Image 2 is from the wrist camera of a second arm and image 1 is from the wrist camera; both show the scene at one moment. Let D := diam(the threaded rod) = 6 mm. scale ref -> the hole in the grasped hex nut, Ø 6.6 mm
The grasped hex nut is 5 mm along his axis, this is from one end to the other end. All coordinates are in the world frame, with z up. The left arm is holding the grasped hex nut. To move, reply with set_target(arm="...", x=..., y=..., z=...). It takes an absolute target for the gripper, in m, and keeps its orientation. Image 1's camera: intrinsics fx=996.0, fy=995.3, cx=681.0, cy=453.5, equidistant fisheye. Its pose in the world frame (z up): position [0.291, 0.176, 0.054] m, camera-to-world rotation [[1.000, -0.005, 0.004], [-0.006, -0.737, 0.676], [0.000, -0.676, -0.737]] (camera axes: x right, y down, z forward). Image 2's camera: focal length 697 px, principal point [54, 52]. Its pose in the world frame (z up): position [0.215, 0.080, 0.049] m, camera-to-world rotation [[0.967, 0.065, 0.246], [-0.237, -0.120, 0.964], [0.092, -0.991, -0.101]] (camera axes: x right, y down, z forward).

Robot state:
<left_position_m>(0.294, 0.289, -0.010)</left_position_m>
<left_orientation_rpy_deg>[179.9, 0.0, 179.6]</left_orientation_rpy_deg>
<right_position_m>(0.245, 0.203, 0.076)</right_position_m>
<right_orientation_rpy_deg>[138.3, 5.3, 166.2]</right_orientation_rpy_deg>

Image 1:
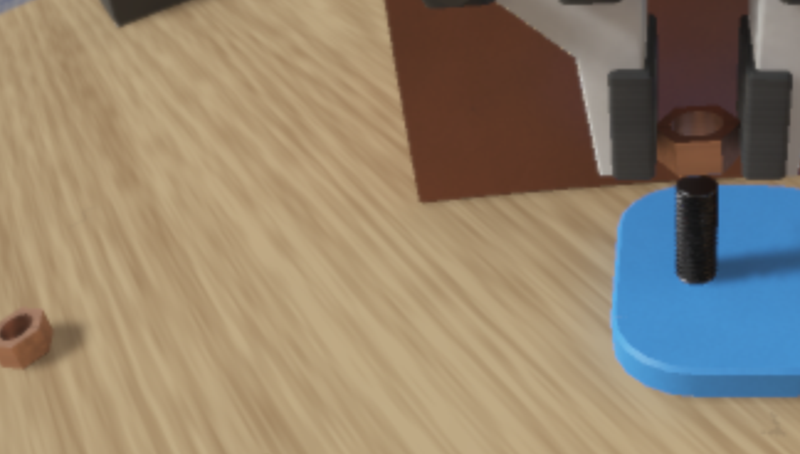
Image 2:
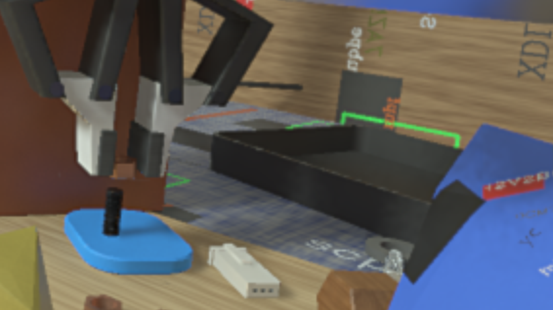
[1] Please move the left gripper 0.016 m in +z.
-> set_target(arm="left", x=0.294, y=0.289, z=0.006)
